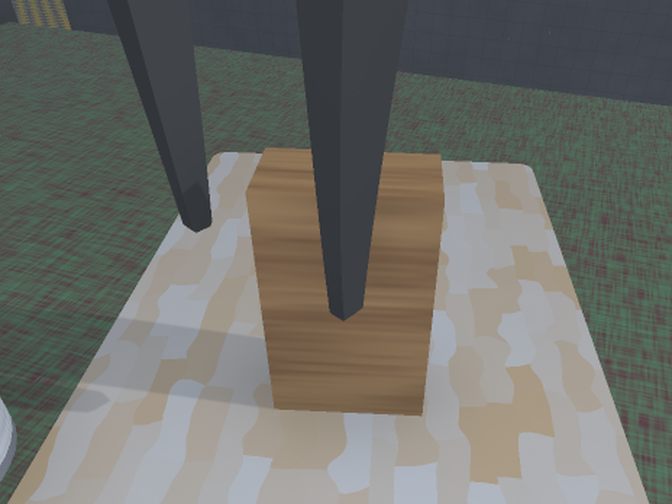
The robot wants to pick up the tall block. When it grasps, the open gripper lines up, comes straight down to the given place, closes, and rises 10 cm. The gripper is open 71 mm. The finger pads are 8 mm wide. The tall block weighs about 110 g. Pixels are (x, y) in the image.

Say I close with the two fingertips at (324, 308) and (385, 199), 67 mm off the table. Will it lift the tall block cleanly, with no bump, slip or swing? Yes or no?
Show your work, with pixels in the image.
Way in: clear.
The fingers overlap it by 28 mm from their tips.
Width at the pads: 34 mm
Once gripped, the pads press on it about 10° from head-on.
Weight: about 110 g
Center of mass: (350, 293), 4 mm horizontally from the middle of where it's gripped
The pads can hold that.
Answer: Yes
